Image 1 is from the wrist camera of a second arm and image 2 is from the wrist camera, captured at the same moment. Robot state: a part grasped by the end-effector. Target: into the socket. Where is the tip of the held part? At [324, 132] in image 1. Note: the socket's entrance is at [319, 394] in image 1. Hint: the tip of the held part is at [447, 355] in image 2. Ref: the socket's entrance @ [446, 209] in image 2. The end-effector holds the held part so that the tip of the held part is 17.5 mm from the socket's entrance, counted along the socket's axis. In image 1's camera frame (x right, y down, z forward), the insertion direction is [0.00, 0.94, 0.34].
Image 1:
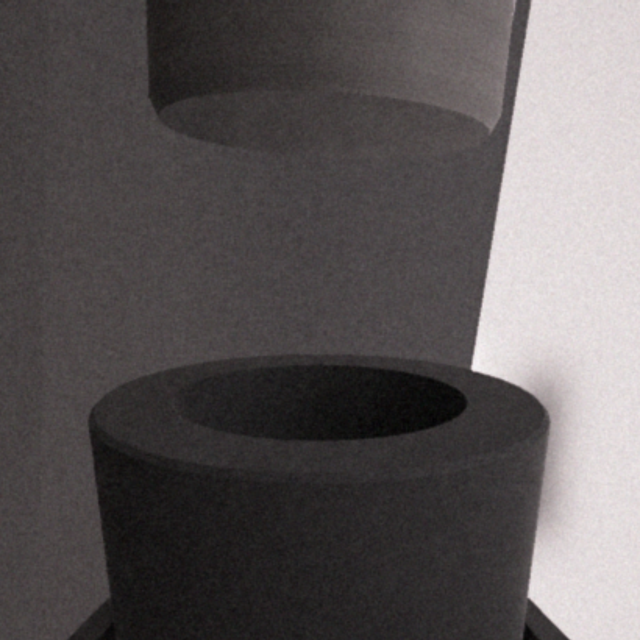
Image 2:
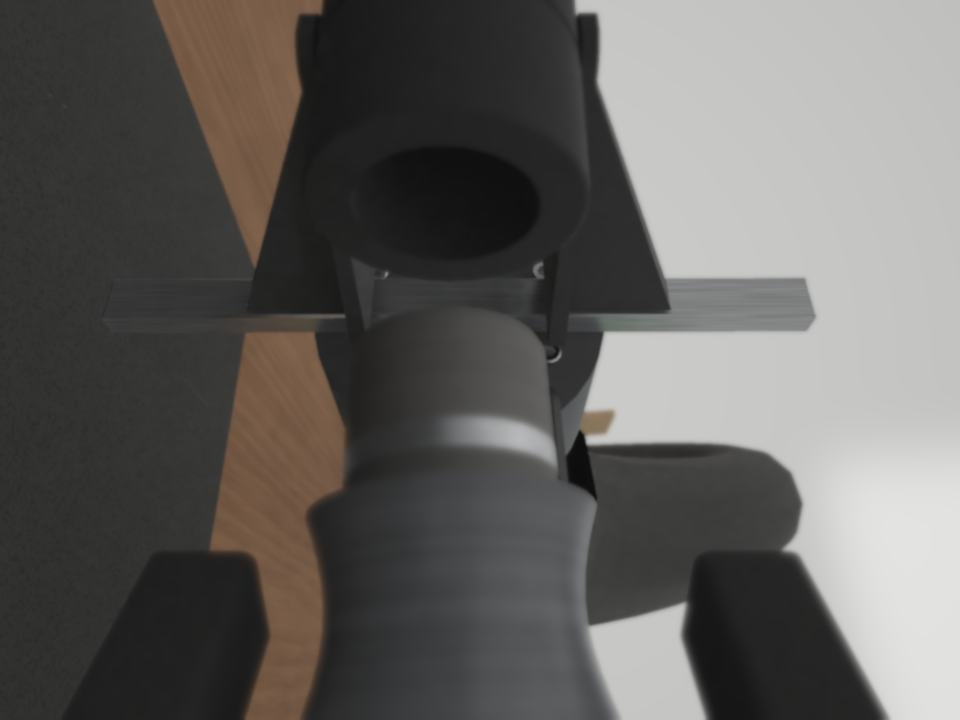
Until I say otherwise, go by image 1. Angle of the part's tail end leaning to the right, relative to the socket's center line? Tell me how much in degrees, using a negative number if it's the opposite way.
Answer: 3
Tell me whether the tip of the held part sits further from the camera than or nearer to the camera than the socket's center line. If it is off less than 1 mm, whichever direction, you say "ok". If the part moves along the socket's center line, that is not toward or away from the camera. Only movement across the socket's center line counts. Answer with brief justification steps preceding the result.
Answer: Image 1: tip at [324, 132], socket at [319, 394]
Image 2: tip at [447, 355], socket at [446, 209]
Let g be the gap along the axis, d the offset away from image 1's camera, and s the offset to the right in image 1
s ≈ 0.3 mm
In image 1 it looks 16.3 mm out along the axis: 0.97 g + 0.25 d = 16.3
In image 2 it looks 15.5 mm out along the axis: 0.81 g - 0.59 d - 0.03 s = 15.5
Solving: g = 17.4 mm, d = -2.4 mm
=> nearer
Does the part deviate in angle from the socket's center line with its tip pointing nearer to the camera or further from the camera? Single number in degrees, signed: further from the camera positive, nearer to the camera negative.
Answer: -3
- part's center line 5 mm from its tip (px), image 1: [328, 40]
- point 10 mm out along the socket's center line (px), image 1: [319, 255]
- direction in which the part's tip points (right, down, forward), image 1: [-0.05, 0.95, 0.29]
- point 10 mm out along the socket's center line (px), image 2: [444, 284]
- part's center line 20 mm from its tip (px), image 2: [452, 538]
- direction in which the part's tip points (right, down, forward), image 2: [-0.05, -0.89, 0.45]
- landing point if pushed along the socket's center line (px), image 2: [449, 221]
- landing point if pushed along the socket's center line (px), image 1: [323, 402]
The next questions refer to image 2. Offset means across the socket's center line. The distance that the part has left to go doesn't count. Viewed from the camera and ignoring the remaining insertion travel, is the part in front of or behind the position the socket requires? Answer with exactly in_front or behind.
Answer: behind
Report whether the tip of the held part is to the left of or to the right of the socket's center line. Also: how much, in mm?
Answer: 0.4 mm right
